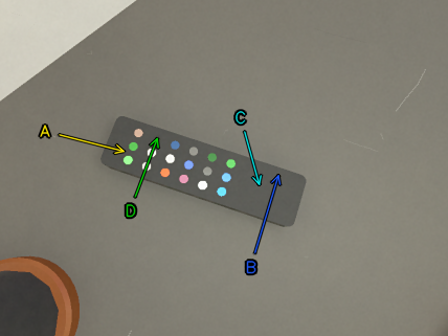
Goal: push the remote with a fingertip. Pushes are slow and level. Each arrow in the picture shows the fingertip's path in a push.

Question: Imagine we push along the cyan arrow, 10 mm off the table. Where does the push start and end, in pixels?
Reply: From (244, 131) to (259, 184)

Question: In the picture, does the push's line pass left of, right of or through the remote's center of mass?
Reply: Right of it

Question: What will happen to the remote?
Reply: It slides, and turns clockwise by about 20° (seen from above).
